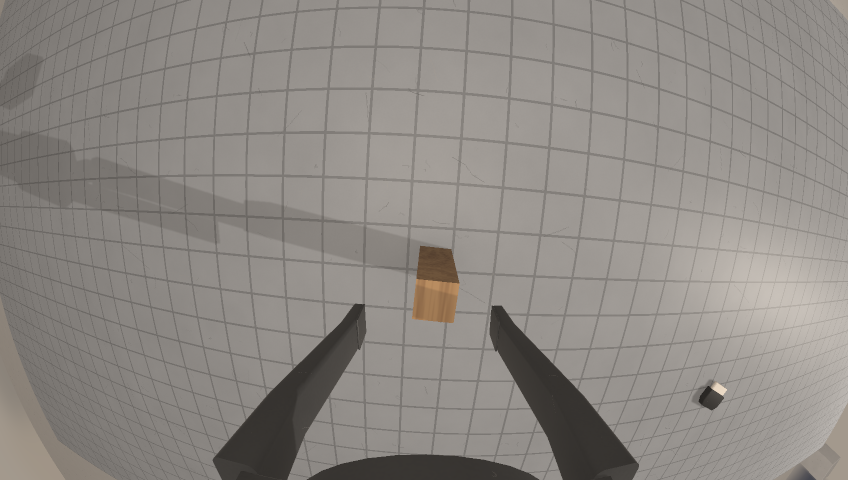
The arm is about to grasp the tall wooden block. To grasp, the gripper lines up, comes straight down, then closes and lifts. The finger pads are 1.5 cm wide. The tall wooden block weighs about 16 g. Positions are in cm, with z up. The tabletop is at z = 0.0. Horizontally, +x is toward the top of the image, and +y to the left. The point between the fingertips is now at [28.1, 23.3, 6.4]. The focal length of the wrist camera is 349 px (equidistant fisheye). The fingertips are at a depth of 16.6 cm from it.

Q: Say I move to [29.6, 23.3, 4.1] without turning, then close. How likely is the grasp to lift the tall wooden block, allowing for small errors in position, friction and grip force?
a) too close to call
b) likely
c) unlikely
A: b
